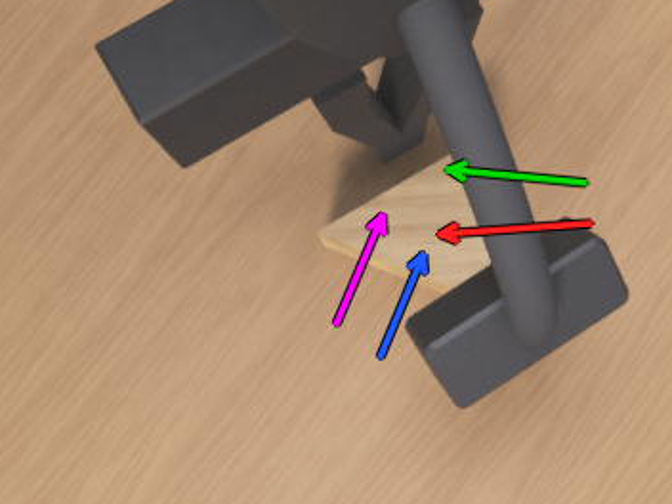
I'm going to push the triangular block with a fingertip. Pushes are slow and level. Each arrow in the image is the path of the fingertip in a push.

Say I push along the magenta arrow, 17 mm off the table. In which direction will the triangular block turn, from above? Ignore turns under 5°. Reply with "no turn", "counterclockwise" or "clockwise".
clockwise
